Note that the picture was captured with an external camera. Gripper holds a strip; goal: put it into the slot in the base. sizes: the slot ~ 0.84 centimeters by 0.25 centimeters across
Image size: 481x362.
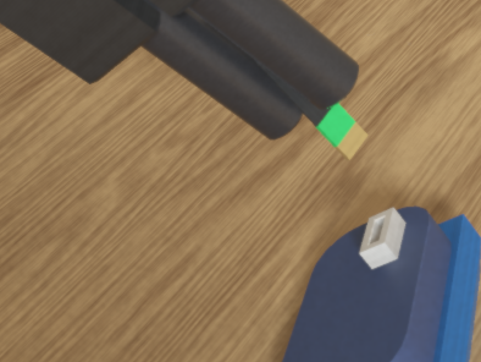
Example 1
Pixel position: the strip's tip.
(357, 147)
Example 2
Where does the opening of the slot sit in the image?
(376, 229)
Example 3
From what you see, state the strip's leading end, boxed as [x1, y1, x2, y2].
[346, 135, 368, 160]
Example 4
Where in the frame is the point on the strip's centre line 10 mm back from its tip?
(326, 114)
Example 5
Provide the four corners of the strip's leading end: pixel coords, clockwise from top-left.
(365, 135), (368, 135), (350, 160), (346, 160)
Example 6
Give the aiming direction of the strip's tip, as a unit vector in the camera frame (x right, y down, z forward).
[0.68, 0.66, 0.33]
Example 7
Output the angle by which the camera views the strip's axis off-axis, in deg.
70°
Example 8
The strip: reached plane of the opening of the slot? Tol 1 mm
No
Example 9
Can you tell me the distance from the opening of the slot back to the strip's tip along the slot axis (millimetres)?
20 mm
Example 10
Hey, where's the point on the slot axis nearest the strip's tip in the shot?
(323, 163)
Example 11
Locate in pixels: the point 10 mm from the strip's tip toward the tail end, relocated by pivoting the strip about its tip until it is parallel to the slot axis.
(329, 111)
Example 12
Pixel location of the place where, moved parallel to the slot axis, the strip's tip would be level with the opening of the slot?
(410, 216)
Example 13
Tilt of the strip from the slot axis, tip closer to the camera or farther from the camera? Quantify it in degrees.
Closer, 2°
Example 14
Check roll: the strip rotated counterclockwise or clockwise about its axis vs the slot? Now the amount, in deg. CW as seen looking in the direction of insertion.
Clockwise, 31°
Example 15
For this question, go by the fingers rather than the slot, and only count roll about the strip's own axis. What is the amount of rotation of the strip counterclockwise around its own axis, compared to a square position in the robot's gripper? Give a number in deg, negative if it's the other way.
-24
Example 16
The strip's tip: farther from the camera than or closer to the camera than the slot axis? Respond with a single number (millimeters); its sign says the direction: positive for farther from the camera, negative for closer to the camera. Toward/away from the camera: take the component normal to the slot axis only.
-5
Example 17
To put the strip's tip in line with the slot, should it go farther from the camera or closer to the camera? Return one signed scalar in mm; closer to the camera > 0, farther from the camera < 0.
-5
